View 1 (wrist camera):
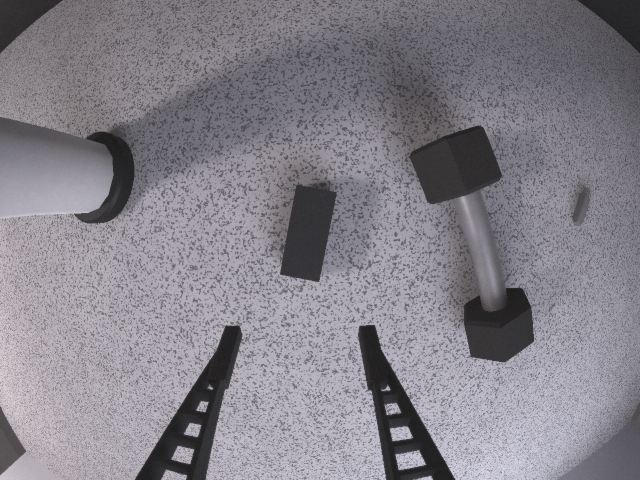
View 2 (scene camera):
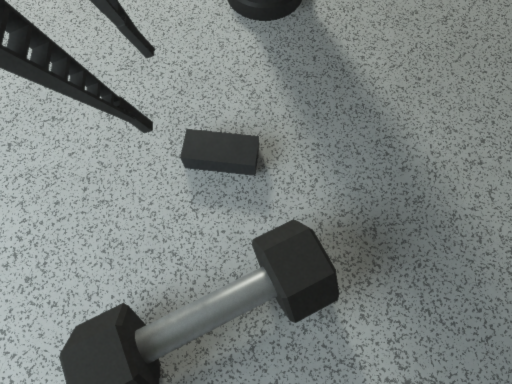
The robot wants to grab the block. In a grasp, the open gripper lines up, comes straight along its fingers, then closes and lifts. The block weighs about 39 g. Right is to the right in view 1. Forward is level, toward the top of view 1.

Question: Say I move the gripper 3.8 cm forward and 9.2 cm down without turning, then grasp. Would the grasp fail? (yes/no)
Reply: no

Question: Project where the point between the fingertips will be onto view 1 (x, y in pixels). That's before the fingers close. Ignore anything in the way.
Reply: (306, 233)
